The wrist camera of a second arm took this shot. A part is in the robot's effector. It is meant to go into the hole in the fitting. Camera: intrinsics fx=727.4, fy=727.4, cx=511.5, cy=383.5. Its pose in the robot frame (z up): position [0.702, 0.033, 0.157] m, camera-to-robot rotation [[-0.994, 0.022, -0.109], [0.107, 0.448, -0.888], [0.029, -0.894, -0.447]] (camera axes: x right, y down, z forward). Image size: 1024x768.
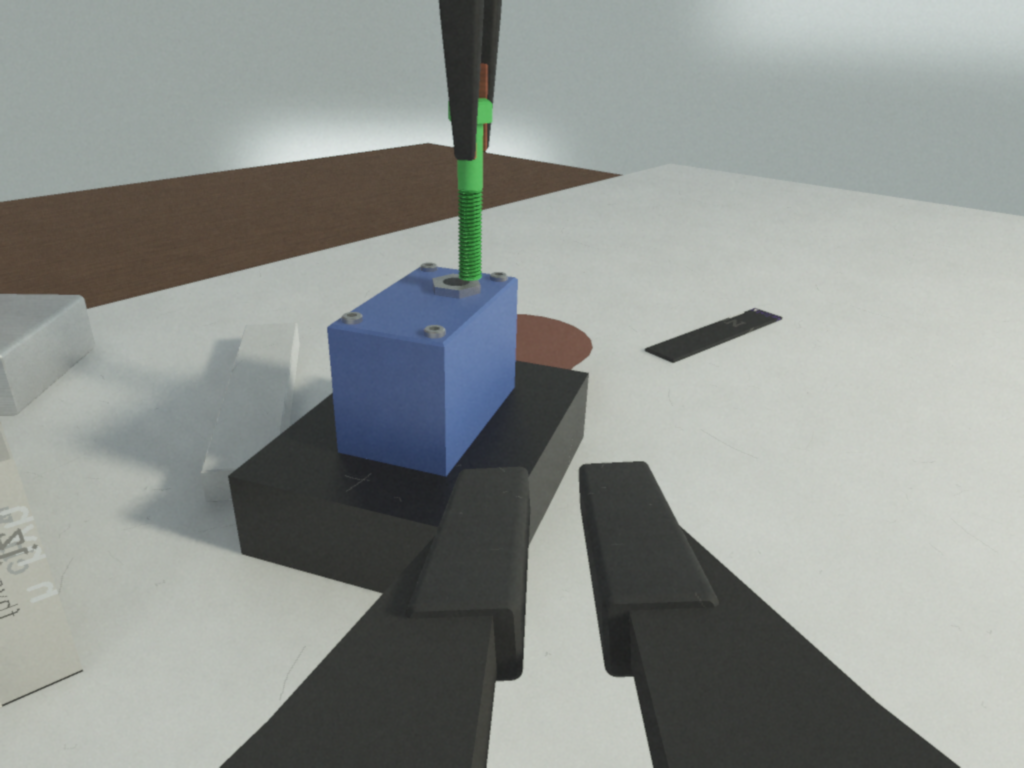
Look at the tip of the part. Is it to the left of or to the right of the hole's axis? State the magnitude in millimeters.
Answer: 4.7 mm right
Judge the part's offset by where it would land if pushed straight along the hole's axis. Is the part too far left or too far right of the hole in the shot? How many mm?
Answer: Right, 4.7 mm
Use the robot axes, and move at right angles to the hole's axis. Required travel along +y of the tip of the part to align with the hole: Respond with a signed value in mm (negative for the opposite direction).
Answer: -1.2
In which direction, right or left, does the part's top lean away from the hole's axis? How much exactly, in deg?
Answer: 0 degrees
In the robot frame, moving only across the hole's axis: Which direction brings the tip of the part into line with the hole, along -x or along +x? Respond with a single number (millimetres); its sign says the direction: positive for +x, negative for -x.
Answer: 4.7
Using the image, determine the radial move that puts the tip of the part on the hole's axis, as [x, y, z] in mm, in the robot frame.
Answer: [4.7, -1.2, 0.0]
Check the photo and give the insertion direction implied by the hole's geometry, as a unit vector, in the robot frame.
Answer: [0.00, 0.00, -1.00]
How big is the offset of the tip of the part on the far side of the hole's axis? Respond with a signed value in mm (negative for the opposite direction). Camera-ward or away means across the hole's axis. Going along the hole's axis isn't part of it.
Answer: -0.9
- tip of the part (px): [470, 277]
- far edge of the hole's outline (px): [456, 277]
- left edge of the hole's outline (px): [442, 281]
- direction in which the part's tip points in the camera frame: [-0.03, 0.89, 0.46]
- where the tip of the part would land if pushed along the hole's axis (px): [470, 282]
